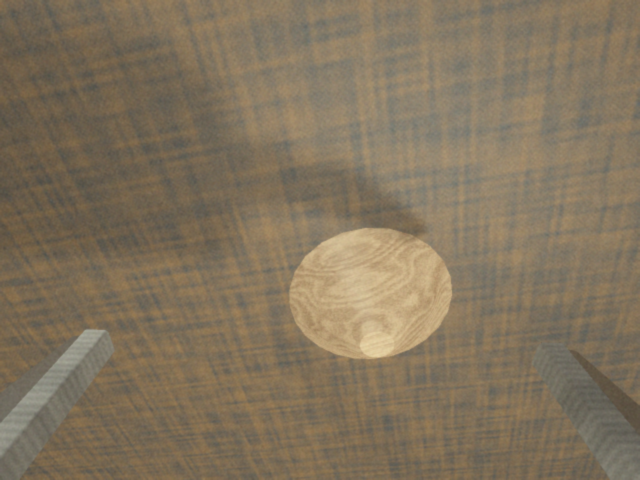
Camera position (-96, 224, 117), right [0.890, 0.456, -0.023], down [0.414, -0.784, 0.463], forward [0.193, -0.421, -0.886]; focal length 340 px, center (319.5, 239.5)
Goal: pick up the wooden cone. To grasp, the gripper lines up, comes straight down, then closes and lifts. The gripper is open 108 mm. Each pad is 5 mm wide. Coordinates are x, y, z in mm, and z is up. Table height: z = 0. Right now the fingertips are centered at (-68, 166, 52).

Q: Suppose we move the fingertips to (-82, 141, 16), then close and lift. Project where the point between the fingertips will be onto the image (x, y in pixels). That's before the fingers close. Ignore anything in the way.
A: (259, 304)

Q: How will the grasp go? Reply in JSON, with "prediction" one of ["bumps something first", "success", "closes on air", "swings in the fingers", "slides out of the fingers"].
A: {"prediction": "bumps something first"}

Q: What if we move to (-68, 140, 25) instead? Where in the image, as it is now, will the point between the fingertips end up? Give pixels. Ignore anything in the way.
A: (289, 337)

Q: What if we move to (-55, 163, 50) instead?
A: (360, 365)

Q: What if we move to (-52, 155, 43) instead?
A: (352, 366)
